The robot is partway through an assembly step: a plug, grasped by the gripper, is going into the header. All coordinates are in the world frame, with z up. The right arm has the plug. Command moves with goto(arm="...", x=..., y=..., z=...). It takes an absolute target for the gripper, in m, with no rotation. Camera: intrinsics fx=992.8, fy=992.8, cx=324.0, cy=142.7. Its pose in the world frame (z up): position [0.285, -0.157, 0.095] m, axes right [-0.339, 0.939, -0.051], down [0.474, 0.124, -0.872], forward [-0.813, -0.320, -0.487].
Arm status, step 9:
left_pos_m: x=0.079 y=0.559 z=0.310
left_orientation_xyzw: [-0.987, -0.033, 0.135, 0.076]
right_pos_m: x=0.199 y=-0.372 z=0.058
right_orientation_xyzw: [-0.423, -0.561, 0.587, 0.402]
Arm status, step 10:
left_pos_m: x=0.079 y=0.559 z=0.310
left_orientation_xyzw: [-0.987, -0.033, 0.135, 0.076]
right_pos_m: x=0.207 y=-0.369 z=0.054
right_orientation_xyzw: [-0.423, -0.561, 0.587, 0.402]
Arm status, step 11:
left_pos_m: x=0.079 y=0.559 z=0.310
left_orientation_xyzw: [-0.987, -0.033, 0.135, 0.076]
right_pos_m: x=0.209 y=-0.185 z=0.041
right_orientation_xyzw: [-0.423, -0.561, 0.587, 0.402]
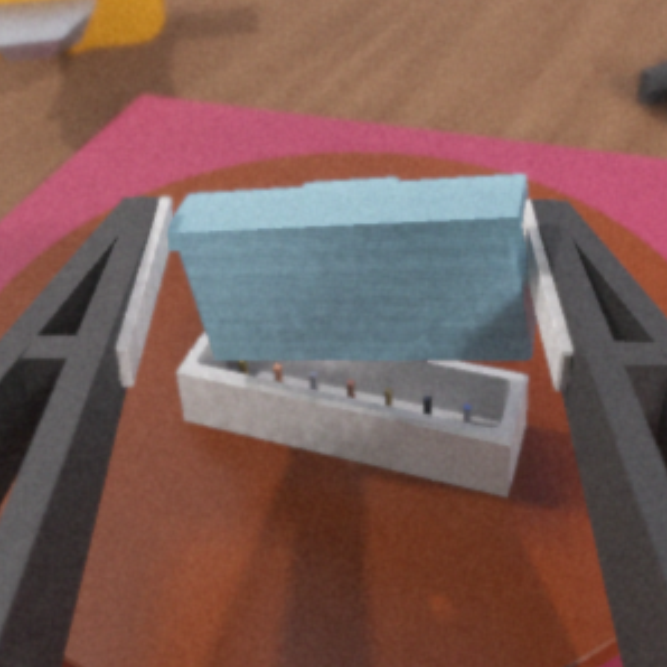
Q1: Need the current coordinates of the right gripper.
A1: x=0.209 y=-0.185 z=0.041
